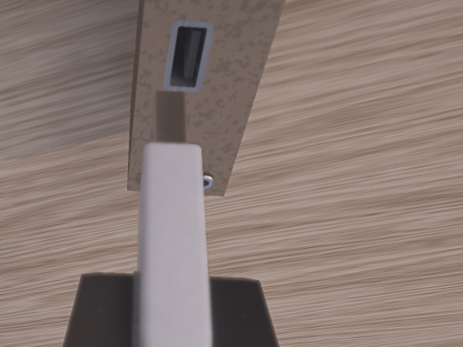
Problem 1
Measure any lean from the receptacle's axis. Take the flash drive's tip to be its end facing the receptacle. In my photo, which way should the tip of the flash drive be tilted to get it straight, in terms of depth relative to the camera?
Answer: Away from the camera

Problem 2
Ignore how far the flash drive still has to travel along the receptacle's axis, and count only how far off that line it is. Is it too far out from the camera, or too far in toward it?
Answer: Too far in toward the camera, 1.0 mm.

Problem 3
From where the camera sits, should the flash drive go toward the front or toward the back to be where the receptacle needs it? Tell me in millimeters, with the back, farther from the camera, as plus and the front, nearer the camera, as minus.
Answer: +1.0 mm

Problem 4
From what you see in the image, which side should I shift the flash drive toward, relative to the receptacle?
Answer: The right
